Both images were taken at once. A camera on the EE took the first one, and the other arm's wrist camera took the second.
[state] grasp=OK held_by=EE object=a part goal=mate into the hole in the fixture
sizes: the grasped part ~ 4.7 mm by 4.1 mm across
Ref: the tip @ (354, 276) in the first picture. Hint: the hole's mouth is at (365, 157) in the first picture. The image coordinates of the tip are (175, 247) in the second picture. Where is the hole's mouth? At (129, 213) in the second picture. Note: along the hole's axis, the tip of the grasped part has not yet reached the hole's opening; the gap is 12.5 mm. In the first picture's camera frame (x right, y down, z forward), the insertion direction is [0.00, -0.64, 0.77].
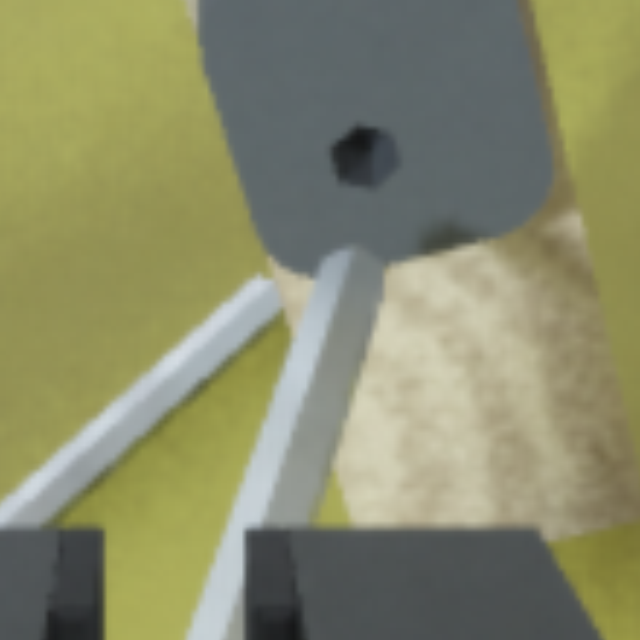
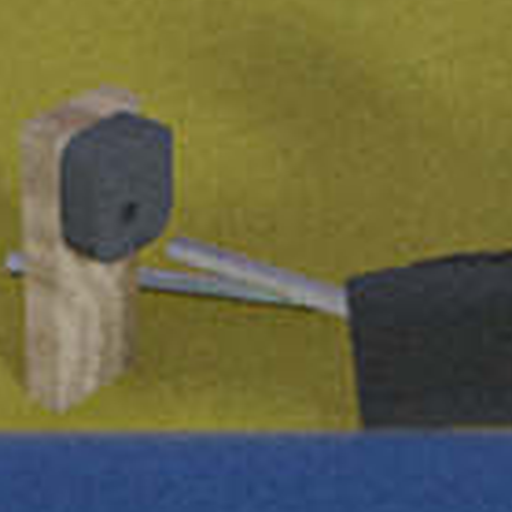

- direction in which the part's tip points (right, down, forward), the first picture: [0.19, -0.53, 0.83]
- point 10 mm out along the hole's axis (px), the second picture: (171, 231)
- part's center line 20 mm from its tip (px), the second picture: (254, 274)
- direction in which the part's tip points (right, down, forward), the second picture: [-0.67, -0.22, 0.71]
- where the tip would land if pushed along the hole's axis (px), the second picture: (122, 225)
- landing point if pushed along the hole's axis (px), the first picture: (345, 184)

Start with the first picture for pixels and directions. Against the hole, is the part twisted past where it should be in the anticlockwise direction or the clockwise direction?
clockwise

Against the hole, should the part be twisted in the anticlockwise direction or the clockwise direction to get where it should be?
anticlockwise

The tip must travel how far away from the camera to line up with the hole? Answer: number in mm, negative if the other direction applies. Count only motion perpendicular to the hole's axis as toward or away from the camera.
-1.8

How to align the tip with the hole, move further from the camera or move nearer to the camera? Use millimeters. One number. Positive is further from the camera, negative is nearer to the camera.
-1.8

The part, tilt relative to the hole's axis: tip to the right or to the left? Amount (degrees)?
9° right

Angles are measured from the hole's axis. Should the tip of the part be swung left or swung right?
It should be swung left.

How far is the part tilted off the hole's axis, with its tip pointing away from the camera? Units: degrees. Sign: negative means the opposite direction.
8

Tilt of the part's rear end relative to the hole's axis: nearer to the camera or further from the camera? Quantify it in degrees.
8° nearer

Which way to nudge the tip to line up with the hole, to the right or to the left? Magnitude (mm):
1.6 mm right
